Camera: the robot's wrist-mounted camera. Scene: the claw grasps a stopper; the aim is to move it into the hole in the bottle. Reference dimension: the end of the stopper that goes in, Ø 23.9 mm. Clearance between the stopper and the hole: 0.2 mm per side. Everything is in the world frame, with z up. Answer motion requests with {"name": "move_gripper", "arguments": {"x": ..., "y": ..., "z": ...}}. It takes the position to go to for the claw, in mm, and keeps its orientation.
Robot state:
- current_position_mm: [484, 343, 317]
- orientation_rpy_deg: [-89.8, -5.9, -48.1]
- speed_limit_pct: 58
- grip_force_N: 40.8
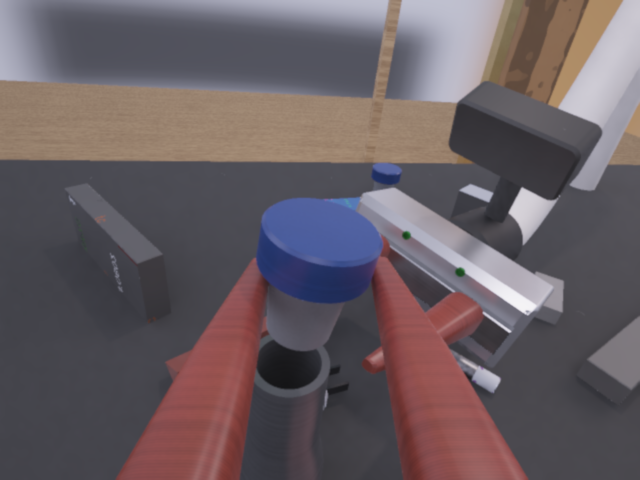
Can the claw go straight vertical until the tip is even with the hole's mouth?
{"name": "move_gripper", "arguments": {"x": 484, "y": 343, "z": 292}}
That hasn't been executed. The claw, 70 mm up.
{"name": "move_gripper", "arguments": {"x": 484, "y": 343, "z": 387}}
